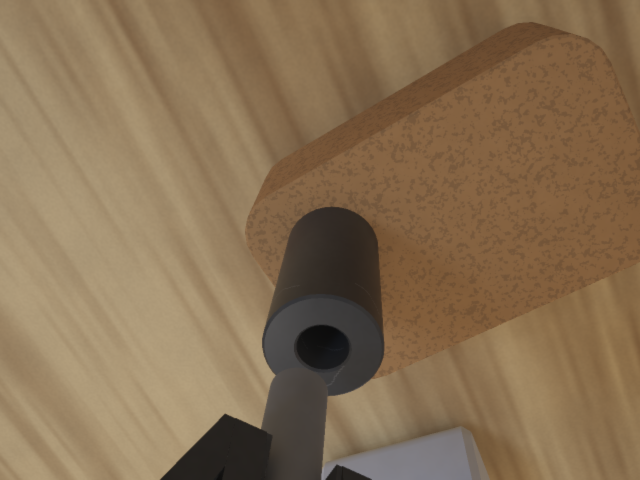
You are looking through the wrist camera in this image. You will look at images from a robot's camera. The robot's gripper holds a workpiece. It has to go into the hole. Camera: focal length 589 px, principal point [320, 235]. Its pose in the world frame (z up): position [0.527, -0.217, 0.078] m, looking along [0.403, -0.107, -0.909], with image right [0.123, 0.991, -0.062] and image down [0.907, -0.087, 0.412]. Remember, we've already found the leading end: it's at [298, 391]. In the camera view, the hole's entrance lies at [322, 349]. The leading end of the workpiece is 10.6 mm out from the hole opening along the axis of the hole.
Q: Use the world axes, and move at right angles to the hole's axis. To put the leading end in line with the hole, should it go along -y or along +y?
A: +y

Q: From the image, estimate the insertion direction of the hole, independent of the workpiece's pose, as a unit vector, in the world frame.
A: [0.00, 0.00, -1.00]

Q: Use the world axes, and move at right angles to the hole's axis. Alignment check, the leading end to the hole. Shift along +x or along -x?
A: +x

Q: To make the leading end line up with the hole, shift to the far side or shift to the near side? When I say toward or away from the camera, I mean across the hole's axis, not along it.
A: far side

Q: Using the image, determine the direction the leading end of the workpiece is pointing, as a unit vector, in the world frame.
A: [0.00, 0.00, -1.00]

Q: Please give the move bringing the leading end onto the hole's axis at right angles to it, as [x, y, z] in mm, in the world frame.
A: [1.5, 2.1, 0.0]
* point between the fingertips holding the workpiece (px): [293, 465]
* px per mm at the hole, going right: 7.3
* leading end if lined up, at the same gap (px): [317, 400]
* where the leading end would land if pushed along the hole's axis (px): [306, 340]
